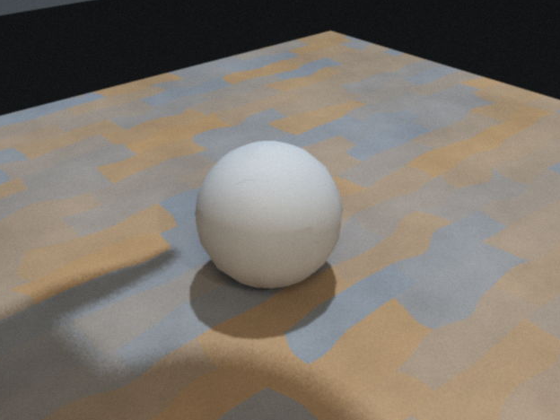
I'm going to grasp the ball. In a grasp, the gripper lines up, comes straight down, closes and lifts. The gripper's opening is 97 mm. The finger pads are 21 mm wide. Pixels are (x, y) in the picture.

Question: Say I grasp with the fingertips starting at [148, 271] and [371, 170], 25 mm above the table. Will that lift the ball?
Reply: Yes
